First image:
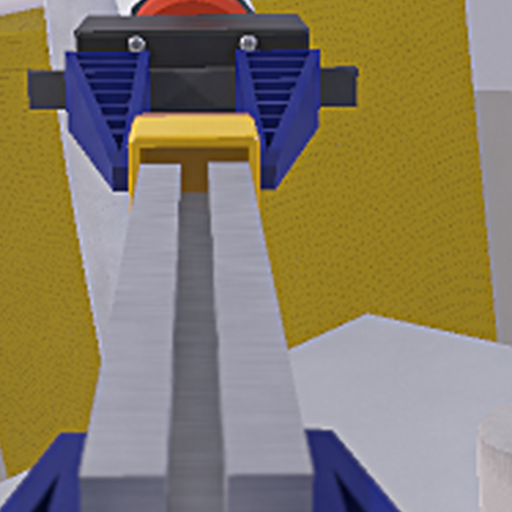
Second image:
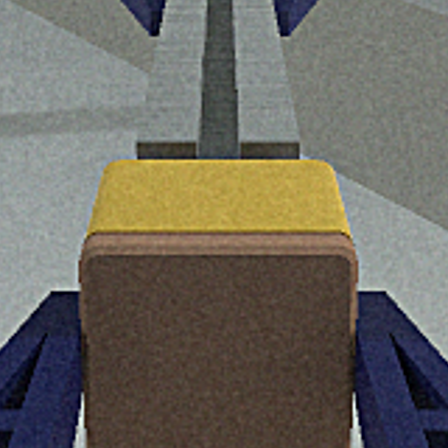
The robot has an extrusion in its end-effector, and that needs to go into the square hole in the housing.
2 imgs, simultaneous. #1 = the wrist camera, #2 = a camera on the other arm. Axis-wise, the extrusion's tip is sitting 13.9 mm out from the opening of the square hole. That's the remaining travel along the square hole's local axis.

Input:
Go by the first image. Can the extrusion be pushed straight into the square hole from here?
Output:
Yes. It's lined up and straight, so push it straight in.
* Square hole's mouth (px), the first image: (194, 200)
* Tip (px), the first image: (195, 216)
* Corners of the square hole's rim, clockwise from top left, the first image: (138, 147), (249, 146), (248, 251), (141, 253)
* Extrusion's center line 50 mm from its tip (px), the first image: (195, 302)
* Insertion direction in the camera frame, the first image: [-0.01, -0.31, 0.95]
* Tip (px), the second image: (218, 218)
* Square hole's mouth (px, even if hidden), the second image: (218, 266)
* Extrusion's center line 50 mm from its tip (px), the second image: (219, 105)
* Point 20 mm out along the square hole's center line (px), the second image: (218, 203)
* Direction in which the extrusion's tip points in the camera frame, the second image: [0.00, 0.31, -0.95]
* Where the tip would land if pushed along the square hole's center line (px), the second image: (218, 263)
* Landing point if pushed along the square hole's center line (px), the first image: (194, 198)
